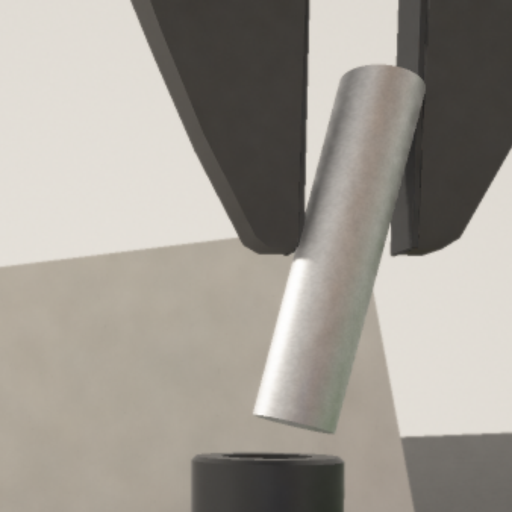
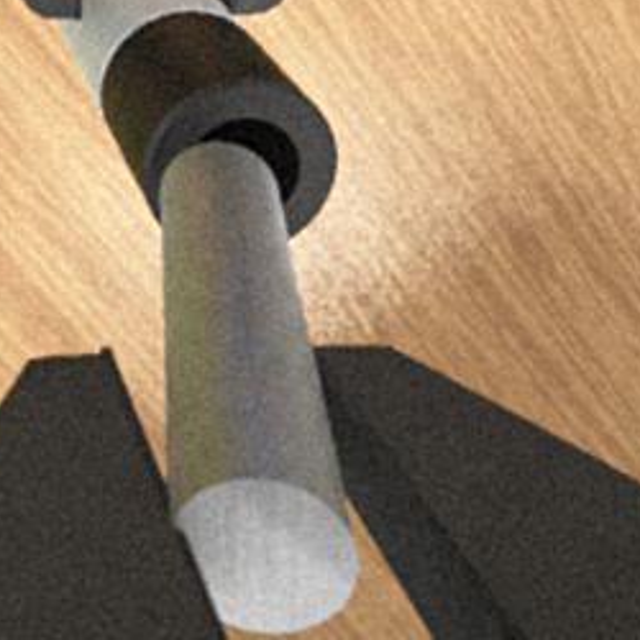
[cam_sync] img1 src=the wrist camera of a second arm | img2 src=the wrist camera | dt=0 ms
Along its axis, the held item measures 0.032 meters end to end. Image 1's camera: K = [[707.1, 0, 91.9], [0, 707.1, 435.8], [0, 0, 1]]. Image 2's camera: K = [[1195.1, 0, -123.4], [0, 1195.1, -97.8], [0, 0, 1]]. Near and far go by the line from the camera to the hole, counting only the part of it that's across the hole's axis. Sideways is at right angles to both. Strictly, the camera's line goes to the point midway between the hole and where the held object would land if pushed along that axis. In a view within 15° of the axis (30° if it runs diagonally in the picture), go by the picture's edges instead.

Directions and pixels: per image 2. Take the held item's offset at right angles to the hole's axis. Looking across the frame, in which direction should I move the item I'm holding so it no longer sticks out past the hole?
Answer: To the right.
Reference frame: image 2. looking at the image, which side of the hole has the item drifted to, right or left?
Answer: left
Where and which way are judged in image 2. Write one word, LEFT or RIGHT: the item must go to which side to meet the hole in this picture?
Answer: RIGHT
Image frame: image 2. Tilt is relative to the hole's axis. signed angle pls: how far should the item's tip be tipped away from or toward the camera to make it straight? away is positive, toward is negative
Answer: -8°
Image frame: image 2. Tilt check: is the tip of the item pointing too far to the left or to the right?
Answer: right
